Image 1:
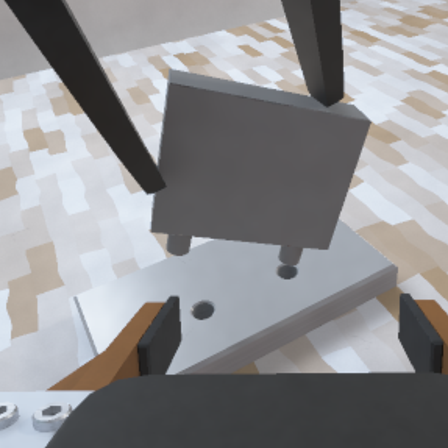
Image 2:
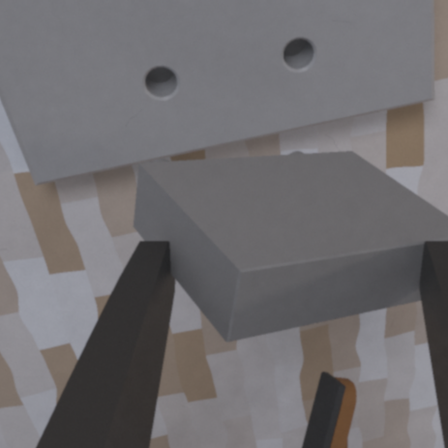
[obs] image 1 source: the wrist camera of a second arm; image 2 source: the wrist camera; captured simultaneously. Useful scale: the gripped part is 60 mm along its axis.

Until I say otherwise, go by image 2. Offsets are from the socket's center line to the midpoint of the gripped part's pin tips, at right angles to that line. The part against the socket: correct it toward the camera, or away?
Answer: toward the camera
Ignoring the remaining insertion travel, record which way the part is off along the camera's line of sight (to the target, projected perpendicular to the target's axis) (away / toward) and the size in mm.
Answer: Away, 12.0 mm
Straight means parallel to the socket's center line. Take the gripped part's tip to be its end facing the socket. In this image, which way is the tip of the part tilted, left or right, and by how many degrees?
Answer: Left, 20 degrees
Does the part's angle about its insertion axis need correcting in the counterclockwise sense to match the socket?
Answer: Yes.
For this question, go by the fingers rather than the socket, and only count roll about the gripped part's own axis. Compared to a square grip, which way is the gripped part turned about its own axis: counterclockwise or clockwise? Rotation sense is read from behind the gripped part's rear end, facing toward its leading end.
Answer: Clockwise
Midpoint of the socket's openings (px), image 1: (246, 289)
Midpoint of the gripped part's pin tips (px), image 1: (234, 255)
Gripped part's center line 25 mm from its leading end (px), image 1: (248, 194)
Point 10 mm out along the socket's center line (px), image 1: (243, 272)
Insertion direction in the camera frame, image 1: [0.07, 0.77, 0.63]
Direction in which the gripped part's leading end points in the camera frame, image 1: [-0.24, 0.84, 0.48]
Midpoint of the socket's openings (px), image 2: (230, 69)
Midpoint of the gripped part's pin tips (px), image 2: (229, 167)
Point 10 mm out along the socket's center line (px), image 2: (235, 83)
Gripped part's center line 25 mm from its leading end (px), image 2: (277, 210)
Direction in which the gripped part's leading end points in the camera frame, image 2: [-0.53, -0.49, 0.69]
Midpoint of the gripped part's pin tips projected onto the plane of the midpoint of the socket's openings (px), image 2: (214, 113)
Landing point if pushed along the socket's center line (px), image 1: (245, 315)
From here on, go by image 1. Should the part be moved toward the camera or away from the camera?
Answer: away from the camera
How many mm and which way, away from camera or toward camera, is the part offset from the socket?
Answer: 14.7 mm toward the camera.
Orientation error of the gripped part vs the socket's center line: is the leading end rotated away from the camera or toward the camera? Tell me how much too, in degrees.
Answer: 6° toward
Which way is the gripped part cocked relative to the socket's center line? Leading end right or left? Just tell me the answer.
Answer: Left
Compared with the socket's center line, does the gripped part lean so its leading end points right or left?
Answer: Left
